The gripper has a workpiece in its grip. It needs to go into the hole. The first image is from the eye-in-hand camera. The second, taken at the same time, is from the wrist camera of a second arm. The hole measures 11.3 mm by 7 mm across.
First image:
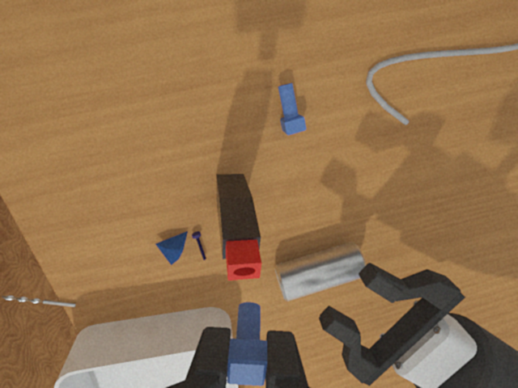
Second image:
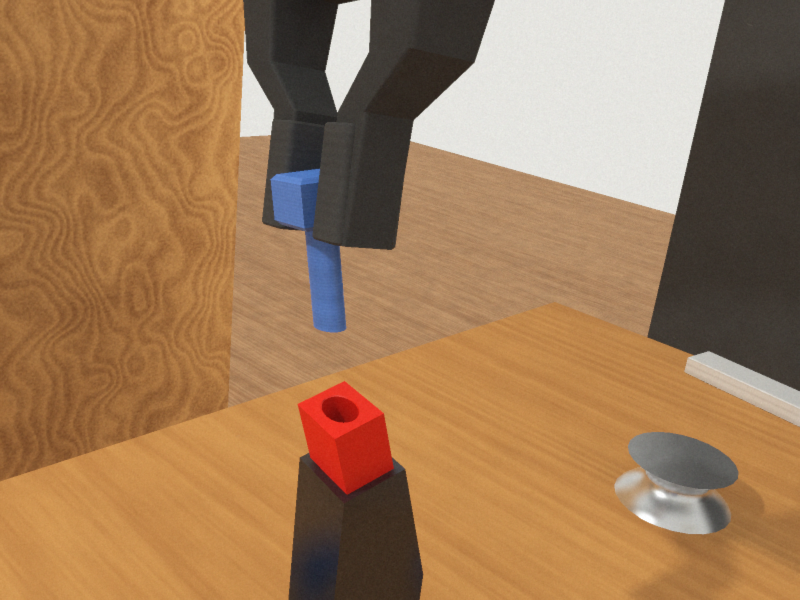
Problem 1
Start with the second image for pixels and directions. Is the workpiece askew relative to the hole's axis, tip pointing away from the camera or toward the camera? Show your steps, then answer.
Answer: If it were straight, the workpiece would be seen about 59° from end-on
It's seen about 73° from end-on
Its rear end leans 73 - 59 = 14° away from the camera, so its tip points toward the camera
Answer: Toward

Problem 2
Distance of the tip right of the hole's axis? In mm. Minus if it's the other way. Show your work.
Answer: Tip at (329, 326), hole at (339, 408)
Gap along the axis ≈ 20.9 mm
Pushed straight in, it lands at (345, 404)
Its miss has a component of 6.7 px right
Scale that way ≈ 4.48 px/mm
Offset = 6.7 / 4.48 = 1.5 mm
Answer: +1.5

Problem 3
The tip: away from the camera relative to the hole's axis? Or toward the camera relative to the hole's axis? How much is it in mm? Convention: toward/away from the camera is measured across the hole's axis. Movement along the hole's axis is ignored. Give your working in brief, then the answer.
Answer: The second image: tip at (329, 326), hole at (339, 408)
The first image: tip at (249, 306), hole at (244, 271)
Let g be the gap along the axis, d the offset away from the second image's camera, and s the offset to the right in the second image
s ≈ 1.5 mm
In the second image it looks 17.4 mm out along the axis: 0.81 g + 0.59 d = 17.4
In the first image it looks 15.7 mm out along the axis: 0.8 g - 0.31 d - 0.51 s = 15.7
Solving: g = 20.9 mm, d = 0.8 mm
Answer: 0.8 mm away

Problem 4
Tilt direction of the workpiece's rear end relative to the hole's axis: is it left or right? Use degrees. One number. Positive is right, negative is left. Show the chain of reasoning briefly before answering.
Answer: Tip at (329, 326)
30 mm back along its center line: (317, 185)
If it were straight, that would be at (303, 196)
The difference has a component of 16.9 px right
At about 5.04 px/mm, that's 16.9 / 5.04 = 3.4 mm
Its rear end leans asin(3.4 / 30) = 7° that way, so its tip points left
Answer: +7
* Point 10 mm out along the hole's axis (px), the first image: (246, 288)
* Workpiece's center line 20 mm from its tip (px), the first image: (247, 344)
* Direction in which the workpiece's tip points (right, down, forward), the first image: [0.01, -0.46, 0.89]
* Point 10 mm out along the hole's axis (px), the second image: (332, 372)
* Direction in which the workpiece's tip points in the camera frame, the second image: [0.06, 0.96, 0.26]
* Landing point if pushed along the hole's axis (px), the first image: (244, 269)
